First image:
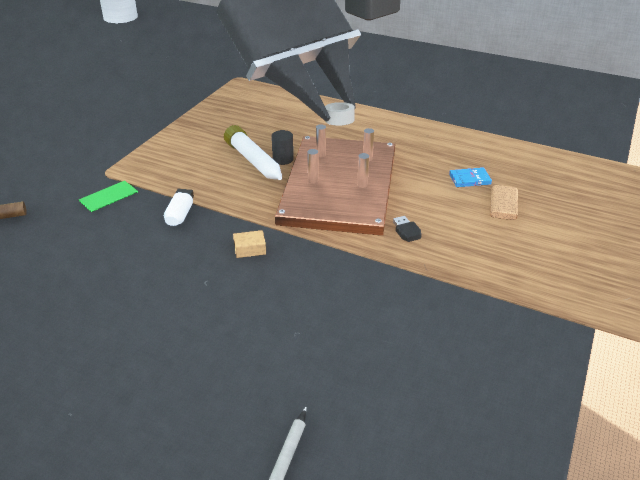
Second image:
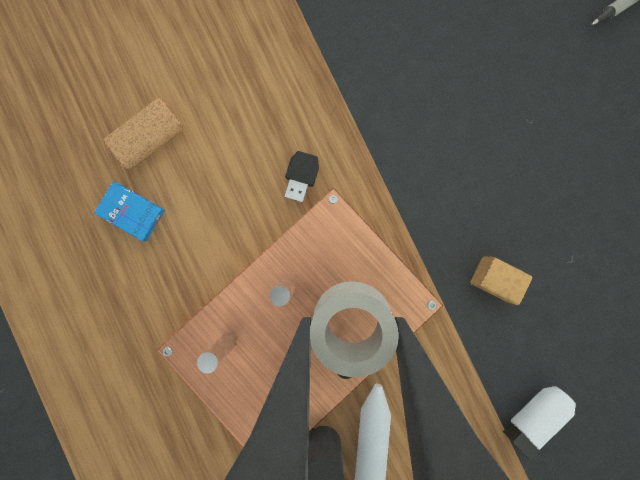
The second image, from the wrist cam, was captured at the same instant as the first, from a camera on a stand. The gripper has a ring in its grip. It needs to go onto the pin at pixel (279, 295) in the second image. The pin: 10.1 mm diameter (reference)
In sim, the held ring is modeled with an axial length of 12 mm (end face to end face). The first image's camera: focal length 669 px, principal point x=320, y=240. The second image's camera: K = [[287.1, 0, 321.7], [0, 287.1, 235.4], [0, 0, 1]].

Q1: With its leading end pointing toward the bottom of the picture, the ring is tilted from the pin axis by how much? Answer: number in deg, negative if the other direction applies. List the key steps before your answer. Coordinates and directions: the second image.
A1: Leading end at x=352, y=318
10 mm back along its center line: x=353, y=332
If it were straight, that would be at x=355, y=327
The difference has a component of 4.9 px toward the bottom of the picture
At about 3.44 px/mm, that's 4.9 / 3.44 = 1.4 mm
Its back end leans asin(1.4 / 10) = 8° that way, so its leading end points toward the top of the picture
So: -8
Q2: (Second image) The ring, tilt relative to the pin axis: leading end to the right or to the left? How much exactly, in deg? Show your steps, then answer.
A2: Leading end at x=352, y=318
10 mm back along its center line: x=353, y=332
If it were straight, that would be at x=355, y=327
The difference has a component of 2.5 px to the left
At about 3.4 px/mm, that's 2.5 / 3.4 = 0.7 mm
Its back end leans asin(0.7 / 10) = 4° that way, so its leading end points to the right
So: 4 degrees right
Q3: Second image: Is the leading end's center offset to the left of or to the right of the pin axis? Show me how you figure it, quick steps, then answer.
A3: Leading end at x=352, y=318, pin at x=279, y=295
Gap along the axis ≈ 47.0 mm
Pushed straight on, it lands at x=342, y=294
Its miss has a component of 62.5 px to the right
Scale that way ≈ 2.03 px/mm
Offset = 62.5 / 2.03 = 30.8 mm
So: Right
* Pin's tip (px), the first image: x=363, y=155
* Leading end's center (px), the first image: x=339, y=120
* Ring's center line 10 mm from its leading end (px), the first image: x=339, y=109
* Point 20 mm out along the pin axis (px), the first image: x=364, y=136
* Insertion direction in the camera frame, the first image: [0.00, 0.78, 0.62]
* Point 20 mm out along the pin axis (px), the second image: x=272, y=304
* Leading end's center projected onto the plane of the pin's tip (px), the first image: x=338, y=167
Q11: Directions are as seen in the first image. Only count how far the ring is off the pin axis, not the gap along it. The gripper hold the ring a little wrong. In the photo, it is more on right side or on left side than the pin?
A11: Left side
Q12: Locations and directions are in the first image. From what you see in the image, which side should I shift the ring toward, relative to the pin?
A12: The right
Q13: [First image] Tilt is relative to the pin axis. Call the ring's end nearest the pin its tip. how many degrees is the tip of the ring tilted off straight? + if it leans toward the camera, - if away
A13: +9°
